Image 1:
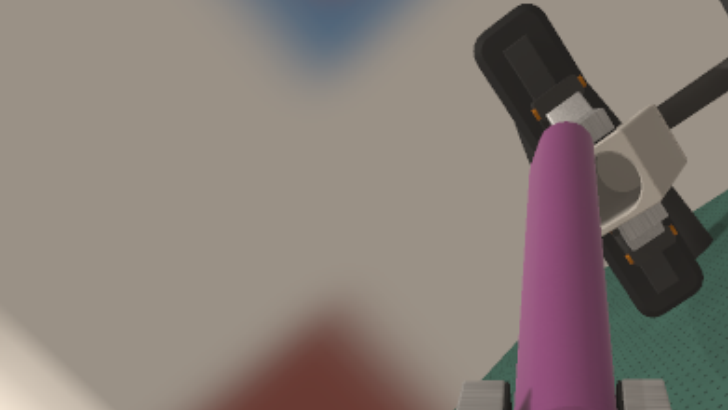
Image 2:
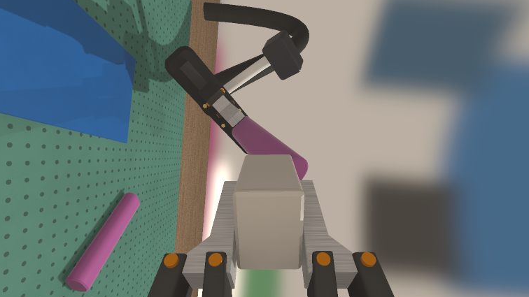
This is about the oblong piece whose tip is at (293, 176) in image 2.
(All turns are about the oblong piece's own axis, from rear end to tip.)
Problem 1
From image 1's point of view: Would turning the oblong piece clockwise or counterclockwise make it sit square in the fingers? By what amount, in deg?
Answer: 20° counterclockwise
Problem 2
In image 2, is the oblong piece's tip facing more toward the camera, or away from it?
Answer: toward
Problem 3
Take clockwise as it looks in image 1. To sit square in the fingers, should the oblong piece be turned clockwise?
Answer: no
